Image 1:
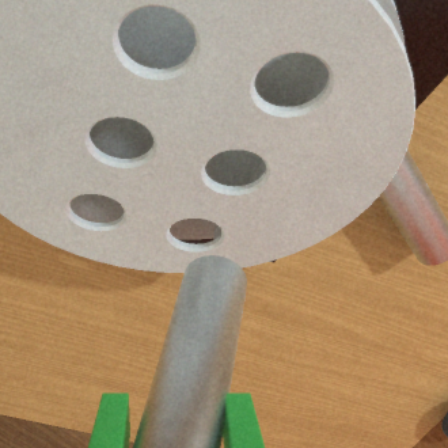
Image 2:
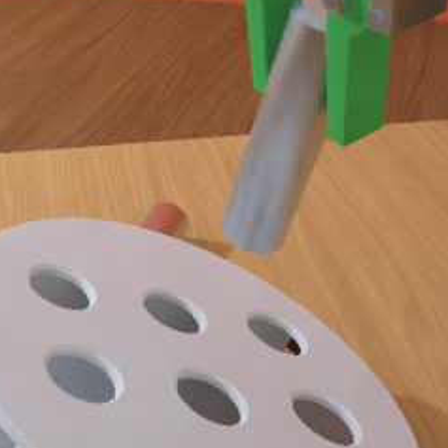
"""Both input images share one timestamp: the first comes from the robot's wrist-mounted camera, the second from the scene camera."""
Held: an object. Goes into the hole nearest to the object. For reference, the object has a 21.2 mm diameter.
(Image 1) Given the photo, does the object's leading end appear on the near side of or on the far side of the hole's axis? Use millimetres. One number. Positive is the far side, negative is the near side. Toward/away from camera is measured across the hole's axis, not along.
+10.8
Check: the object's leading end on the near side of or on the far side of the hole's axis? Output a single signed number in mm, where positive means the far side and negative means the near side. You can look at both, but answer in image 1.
+10.8
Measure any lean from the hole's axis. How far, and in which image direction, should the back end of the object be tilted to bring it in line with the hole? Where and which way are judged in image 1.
7.5° to the right
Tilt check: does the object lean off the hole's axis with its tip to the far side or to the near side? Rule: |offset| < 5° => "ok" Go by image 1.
Far side
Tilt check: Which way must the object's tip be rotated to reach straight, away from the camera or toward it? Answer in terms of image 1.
The tip must be rotated 19.8° toward the camera.
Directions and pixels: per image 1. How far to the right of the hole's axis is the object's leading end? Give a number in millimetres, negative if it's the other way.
-6.4
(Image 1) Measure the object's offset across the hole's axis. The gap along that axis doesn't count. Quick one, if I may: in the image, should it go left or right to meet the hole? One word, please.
right
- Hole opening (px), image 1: (235, 173)
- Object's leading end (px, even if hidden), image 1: (216, 277)
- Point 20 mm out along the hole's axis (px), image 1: (235, 220)
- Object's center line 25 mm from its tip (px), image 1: (204, 329)
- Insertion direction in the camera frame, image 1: [0.04, -0.87, 0.50]
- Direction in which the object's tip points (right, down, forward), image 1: [0.20, -0.64, 0.74]
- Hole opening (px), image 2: (174, 310)
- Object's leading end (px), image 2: (251, 234)
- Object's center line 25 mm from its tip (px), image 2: (272, 177)
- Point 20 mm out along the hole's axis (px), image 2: (197, 261)
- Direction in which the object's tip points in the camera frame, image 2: [-0.15, 0.79, 0.60]
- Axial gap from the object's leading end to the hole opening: 35.2 mm
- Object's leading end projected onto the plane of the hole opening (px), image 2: (208, 320)
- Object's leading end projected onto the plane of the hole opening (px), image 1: (217, 193)
